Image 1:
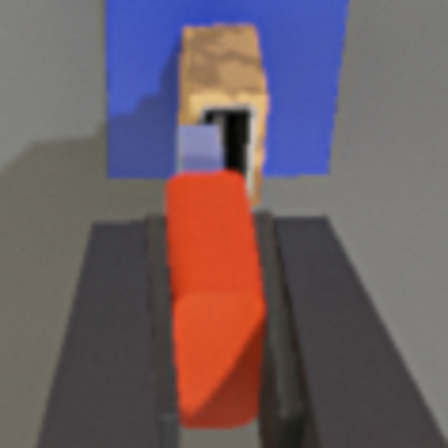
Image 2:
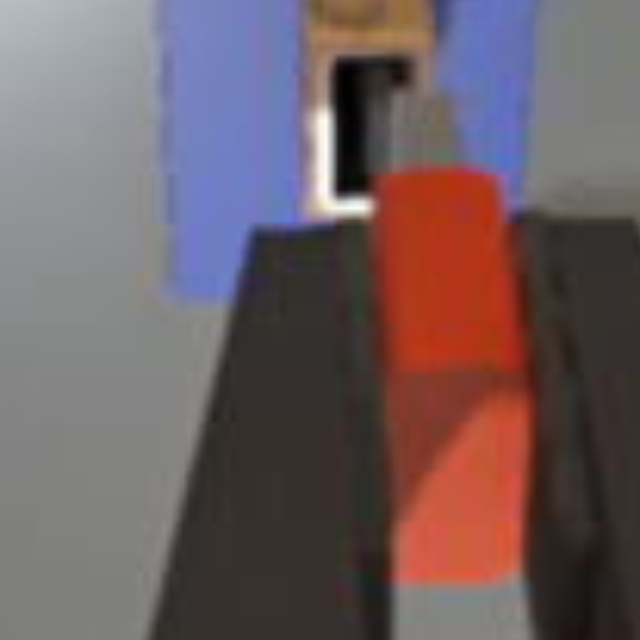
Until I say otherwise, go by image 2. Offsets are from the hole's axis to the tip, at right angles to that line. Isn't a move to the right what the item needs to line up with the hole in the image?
No
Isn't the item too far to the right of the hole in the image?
Yes
